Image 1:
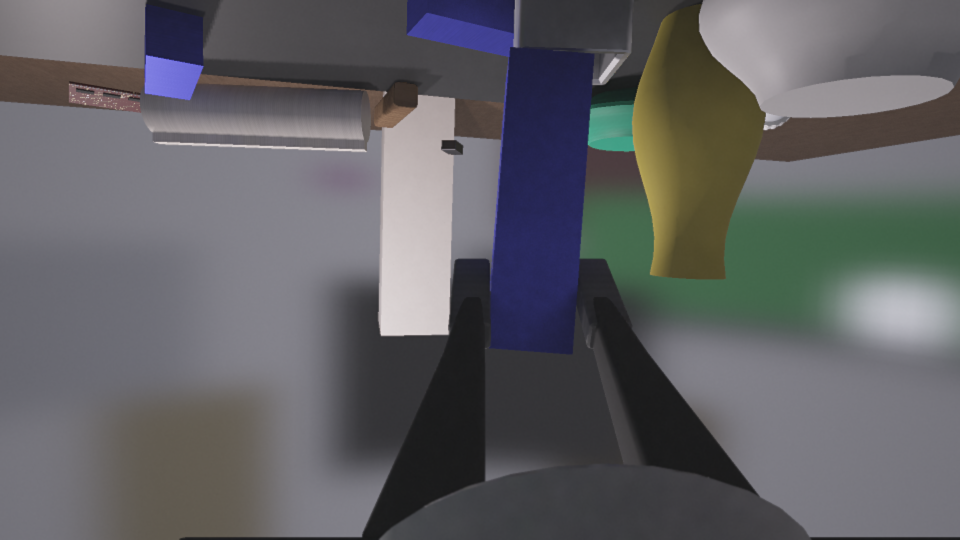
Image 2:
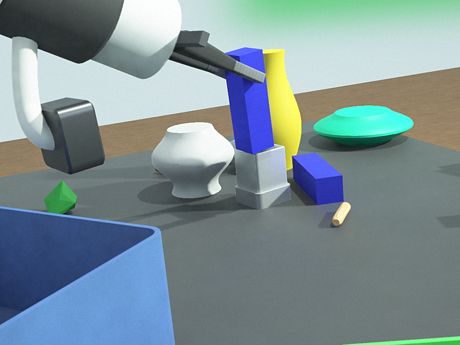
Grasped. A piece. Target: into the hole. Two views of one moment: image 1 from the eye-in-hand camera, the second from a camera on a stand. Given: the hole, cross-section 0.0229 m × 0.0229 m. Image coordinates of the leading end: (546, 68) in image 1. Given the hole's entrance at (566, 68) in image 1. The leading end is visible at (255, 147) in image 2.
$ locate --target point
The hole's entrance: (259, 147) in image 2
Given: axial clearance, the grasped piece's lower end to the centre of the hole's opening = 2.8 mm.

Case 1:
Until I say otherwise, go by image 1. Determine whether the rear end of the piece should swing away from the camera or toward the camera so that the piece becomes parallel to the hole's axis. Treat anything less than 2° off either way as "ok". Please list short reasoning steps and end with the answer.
If it were straight, the piece would be seen about 72° from end-on
It's seen about 67° from end-on
Its rear end leans 72 - 67 = 5° toward the camera, so its leading end points away from the camera
Answer: away

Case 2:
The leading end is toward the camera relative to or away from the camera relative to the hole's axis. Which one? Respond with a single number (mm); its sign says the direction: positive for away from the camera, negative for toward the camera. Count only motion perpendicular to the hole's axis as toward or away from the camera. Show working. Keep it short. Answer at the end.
Image 1: leading end at (546, 68), hole at (566, 68)
Image 2: leading end at (255, 147), hole at (259, 147)
Let g be the gap along the axis, d the offset away from image 1's camera, and s the offset to the right in image 1
s ≈ -5.2 mm
In image 1 it looks -0.2 mm out along the axis: 0.95 g + 0.31 d + 0.01 s = -0.2
In image 2 it looks -3.0 mm across the axis (right is positive): 0.71 d - 0.7 s = -3.0
Solving: g = 2.9 mm, d = -9.4 mm
Answer: -9.4

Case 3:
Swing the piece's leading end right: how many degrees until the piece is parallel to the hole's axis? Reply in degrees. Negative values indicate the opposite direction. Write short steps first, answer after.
Leading end at (546, 68)
50 mm back along its center line: (532, 261)
If it were straight, that would be at (539, 261)
The difference has a component of 6.7 px left
At about 3.87 px/mm, that's 6.7 / 3.87 = 1.7 mm
Its rear end leans asin(1.7 / 50) = 2° that way, so its leading end points right
Answer: -2

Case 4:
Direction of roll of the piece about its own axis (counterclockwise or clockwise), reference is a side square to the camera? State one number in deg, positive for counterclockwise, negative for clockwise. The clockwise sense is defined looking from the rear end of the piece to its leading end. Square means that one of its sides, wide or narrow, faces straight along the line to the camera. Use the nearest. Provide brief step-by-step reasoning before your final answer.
Across its leading end, its midline runs from (507, 65) to (585, 71)
Square to the camera, that would run from (507, 66) to (586, 69)
So it's rolled about 6° clockwise
Answer: -6
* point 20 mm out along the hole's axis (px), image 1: (563, 142)
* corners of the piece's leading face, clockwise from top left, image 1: (510, 46), (594, 53), (578, 86), (505, 80)
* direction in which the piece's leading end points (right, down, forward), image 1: [0.08, -1.00, 0.03]
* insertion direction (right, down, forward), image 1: [0.03, -1.00, -0.07]
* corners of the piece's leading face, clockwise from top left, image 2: (235, 149), (257, 141), (274, 146), (252, 154)
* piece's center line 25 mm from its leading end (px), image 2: (250, 115)
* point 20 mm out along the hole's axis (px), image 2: (256, 121)
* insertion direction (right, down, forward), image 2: [0.09, 0.96, 0.27]
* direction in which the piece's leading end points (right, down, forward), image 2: [0.14, 0.92, 0.36]
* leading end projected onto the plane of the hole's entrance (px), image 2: (255, 151)
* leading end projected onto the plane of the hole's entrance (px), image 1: (547, 57)

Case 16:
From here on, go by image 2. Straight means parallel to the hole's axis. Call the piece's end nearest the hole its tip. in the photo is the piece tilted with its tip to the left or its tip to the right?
right

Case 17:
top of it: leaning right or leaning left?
left

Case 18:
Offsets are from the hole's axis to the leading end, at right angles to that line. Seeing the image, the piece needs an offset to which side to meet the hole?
The right

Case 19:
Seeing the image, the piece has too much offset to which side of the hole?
The left
